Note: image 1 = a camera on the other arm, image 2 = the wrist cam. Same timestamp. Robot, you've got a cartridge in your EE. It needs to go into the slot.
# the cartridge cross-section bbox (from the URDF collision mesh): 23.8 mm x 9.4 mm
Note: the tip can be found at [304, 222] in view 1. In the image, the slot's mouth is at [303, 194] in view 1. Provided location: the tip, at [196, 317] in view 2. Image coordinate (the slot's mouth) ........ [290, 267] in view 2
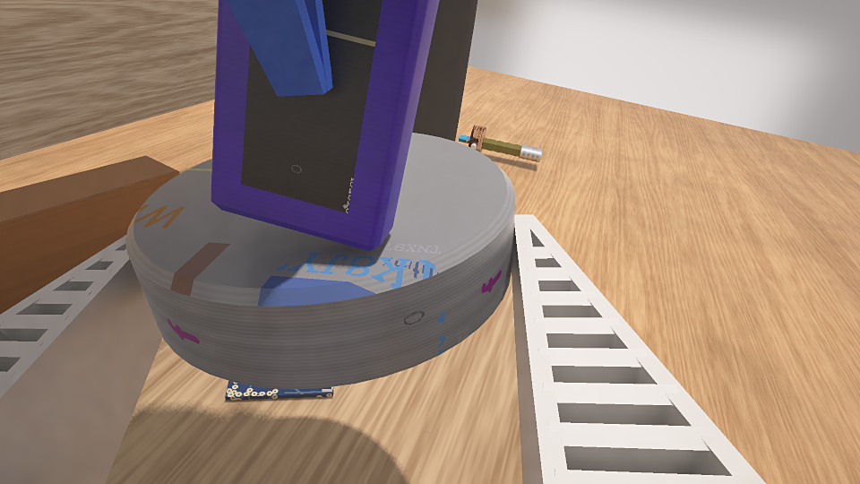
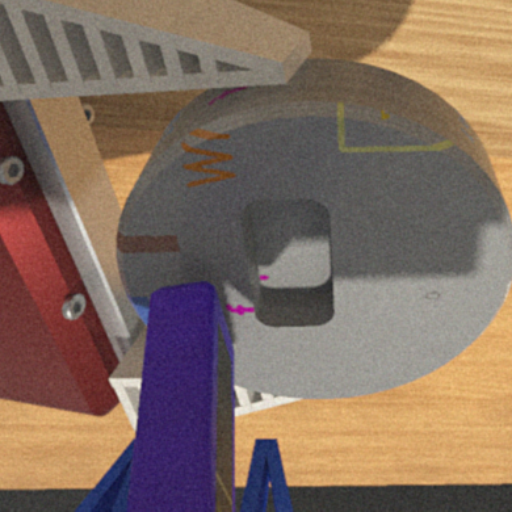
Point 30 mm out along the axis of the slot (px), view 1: [268, 2]
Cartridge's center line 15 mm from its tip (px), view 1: [317, 115]
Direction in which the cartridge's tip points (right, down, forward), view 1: [-0.22, 0.89, 0.40]
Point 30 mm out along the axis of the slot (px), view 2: [266, 454]
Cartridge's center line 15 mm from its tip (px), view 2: [191, 414]
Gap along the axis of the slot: 3.4 mm
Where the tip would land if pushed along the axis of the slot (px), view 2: [201, 301]
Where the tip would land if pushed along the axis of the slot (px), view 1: [308, 242]
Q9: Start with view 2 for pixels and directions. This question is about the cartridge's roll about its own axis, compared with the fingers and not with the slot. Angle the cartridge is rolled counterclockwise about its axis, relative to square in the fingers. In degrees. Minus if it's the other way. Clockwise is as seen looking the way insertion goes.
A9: -1
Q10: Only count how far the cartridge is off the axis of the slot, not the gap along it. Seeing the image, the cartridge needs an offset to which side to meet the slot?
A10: The right
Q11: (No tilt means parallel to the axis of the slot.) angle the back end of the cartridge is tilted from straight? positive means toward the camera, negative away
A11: -11°
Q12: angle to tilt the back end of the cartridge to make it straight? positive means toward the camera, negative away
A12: +11°
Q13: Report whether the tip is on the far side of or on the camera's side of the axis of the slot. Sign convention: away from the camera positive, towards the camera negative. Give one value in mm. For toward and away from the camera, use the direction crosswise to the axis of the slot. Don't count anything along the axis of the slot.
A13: 11.0
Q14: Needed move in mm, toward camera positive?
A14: 11.0 mm
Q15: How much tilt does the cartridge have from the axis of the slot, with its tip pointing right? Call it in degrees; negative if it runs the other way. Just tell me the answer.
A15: -12
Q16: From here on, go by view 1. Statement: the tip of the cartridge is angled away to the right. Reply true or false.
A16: false
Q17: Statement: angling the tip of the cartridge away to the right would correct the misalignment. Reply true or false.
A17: true
